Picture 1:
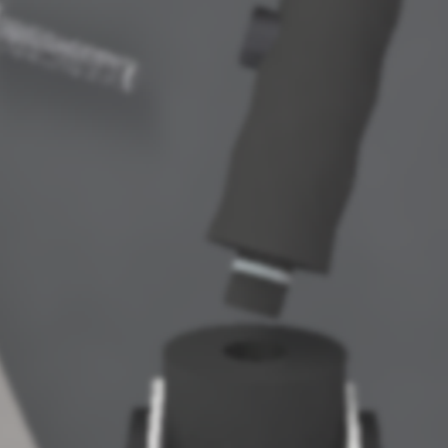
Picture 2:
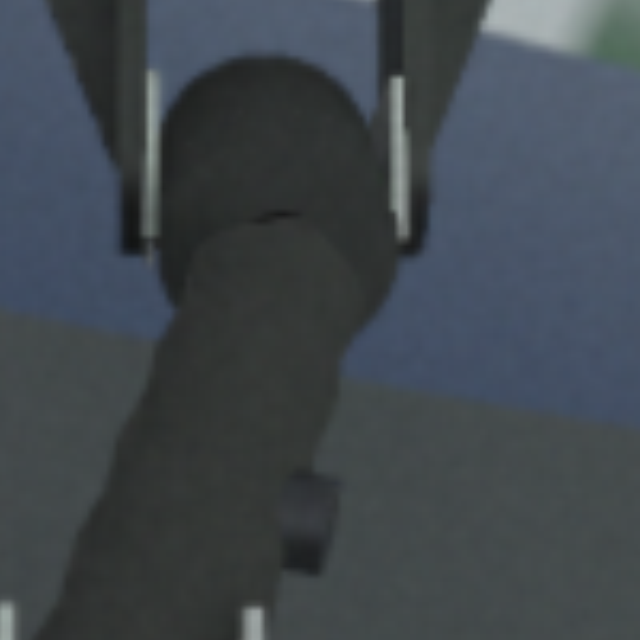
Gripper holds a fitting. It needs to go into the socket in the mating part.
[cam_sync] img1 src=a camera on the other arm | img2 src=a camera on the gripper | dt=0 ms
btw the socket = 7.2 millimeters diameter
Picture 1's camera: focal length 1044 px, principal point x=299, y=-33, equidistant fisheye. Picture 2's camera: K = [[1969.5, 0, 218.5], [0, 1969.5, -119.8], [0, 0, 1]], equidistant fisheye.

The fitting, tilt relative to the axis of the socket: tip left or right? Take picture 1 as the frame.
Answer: Left
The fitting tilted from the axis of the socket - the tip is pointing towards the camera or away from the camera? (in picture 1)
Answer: Towards
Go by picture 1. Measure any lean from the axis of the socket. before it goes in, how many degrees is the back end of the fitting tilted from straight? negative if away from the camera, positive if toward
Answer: -17°
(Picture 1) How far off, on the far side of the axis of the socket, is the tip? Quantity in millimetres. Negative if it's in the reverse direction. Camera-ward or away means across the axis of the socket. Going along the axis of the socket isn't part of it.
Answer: -2.7
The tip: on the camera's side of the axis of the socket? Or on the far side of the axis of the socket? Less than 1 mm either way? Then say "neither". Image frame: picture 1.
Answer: Camera's side
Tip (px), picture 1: x=250, y=312
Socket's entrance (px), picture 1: x=255, y=351
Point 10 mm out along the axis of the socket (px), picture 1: x=256, y=265
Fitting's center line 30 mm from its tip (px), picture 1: x=325, y=53
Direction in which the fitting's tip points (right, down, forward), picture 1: [-0.28, 0.91, -0.32]
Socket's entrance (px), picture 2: x=279, y=252
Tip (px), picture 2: x=292, y=246
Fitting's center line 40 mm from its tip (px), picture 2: x=160, y=612
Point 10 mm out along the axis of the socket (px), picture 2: x=287, y=299
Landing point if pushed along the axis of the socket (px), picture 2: x=287, y=221
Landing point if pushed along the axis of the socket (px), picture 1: x=249, y=359
